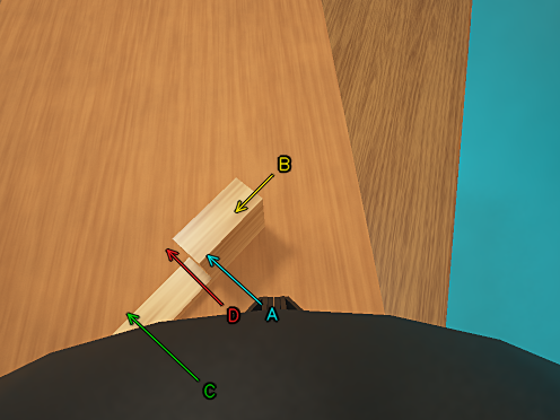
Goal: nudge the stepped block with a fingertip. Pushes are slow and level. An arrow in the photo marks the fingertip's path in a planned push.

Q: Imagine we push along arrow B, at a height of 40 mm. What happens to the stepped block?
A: It slides along with almost no turn.
